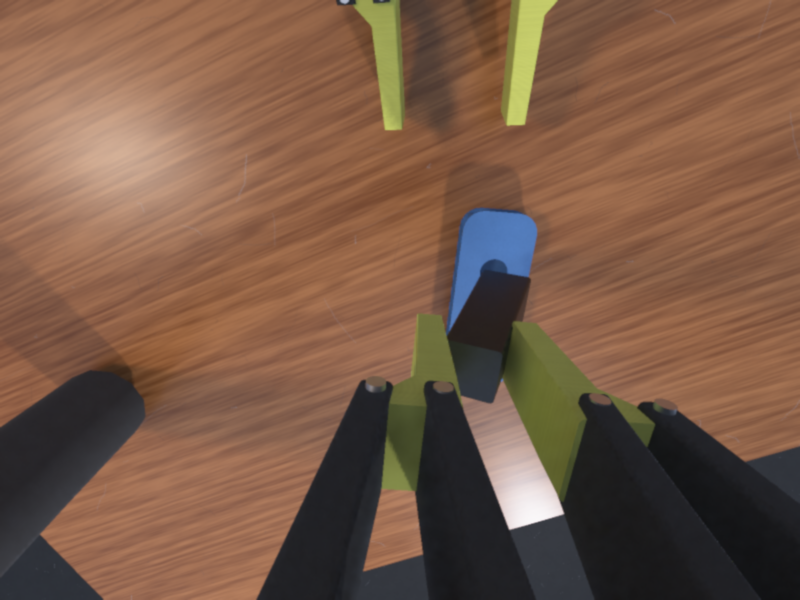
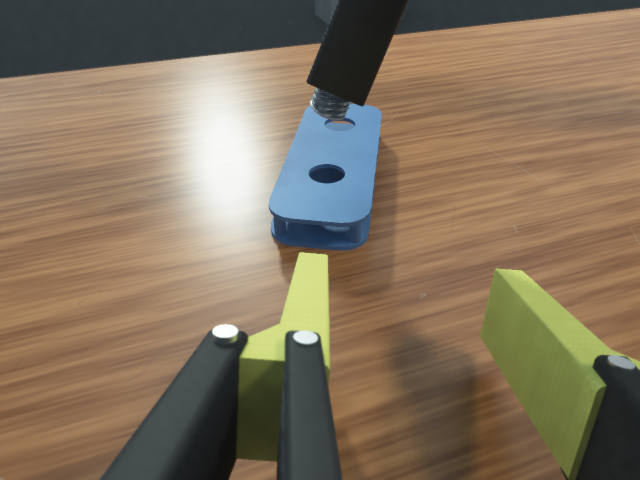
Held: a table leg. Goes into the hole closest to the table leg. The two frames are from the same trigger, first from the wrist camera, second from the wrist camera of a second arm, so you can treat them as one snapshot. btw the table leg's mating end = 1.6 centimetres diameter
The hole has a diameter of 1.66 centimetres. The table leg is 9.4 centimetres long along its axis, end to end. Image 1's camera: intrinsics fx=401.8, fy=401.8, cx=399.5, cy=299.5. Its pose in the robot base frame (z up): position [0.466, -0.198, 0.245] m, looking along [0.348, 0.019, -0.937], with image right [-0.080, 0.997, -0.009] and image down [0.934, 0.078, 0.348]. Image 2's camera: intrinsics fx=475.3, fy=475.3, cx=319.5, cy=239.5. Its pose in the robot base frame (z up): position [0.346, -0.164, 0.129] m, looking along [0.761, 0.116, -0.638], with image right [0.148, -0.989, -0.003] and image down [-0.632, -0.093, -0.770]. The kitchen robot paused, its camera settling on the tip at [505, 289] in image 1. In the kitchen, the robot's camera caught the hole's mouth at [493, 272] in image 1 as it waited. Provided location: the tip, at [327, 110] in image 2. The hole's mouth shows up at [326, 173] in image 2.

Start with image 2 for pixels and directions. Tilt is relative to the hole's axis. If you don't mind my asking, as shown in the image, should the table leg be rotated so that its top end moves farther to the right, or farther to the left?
Its top end should move 20° farther to the left.
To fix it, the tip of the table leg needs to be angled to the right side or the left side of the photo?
It needs to be angled to the right side.
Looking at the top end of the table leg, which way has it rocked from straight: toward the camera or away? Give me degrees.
Toward the camera, 2°
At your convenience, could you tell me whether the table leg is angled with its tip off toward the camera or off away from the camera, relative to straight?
Away
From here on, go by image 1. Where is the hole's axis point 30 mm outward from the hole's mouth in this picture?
[505, 288]
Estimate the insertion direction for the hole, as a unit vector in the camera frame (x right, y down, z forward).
[0.01, -0.35, 0.94]
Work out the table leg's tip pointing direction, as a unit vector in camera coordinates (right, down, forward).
[0.36, -0.30, 0.88]
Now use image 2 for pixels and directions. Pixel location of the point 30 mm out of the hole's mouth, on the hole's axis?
[327, 111]
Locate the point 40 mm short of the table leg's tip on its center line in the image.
[366, 14]
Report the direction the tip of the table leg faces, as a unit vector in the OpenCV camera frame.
[-0.35, 0.69, 0.63]
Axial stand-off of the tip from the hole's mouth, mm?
30 mm
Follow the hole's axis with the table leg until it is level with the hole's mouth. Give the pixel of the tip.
[326, 173]
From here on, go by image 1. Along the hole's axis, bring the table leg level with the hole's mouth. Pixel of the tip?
[493, 272]
